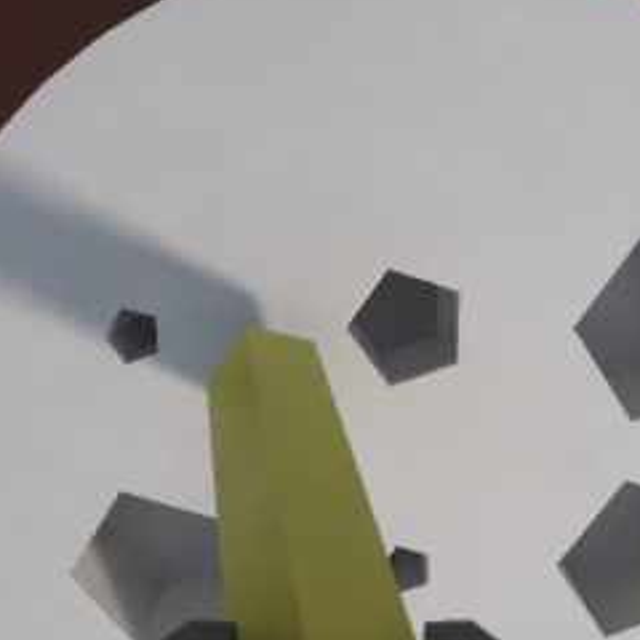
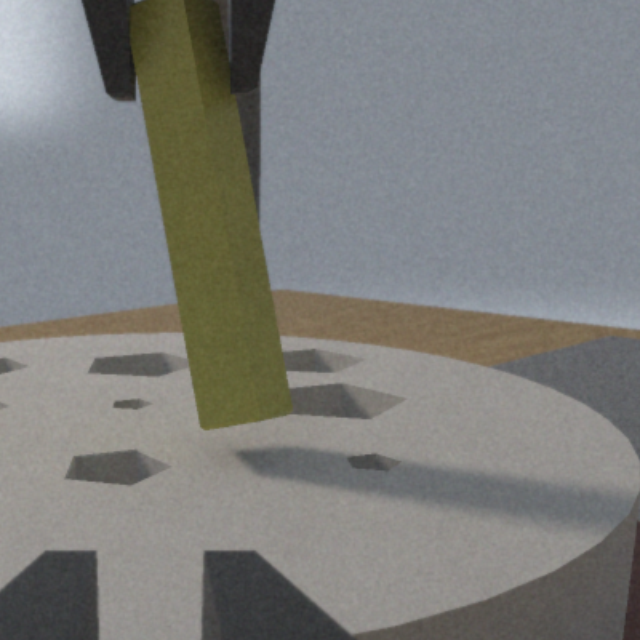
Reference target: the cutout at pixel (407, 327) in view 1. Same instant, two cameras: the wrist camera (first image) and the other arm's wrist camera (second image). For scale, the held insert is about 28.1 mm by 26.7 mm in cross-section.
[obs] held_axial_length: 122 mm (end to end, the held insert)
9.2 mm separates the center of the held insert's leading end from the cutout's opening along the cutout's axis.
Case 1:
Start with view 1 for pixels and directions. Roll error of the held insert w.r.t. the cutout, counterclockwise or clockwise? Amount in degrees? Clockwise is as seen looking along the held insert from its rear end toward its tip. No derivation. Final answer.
Clockwise, 1°
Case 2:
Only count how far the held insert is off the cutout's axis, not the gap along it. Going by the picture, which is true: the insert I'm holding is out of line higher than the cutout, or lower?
lower
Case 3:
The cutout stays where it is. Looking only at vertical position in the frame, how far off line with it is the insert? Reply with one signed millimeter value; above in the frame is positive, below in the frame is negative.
-10 mm
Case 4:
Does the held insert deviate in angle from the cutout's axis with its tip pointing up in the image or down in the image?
Up
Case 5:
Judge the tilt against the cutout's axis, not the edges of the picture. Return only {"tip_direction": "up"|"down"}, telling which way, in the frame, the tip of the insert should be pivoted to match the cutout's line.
{"tip_direction": "down"}
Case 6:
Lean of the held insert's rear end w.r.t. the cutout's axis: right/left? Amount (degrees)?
Right, 9°
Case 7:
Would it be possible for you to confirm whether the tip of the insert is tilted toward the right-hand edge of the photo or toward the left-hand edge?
It is tilted toward the left-hand edge.
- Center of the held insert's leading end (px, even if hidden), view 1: x=265, y=373
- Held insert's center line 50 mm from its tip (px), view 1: x=290, y=491
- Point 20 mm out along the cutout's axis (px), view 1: x=415, y=341
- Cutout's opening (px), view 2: x=116, y=466
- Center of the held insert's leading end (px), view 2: x=242, y=423
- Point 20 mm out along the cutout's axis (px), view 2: x=113, y=397
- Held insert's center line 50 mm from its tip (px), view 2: x=211, y=252
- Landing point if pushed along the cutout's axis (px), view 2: x=242, y=453
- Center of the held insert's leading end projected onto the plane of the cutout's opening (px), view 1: x=268, y=365
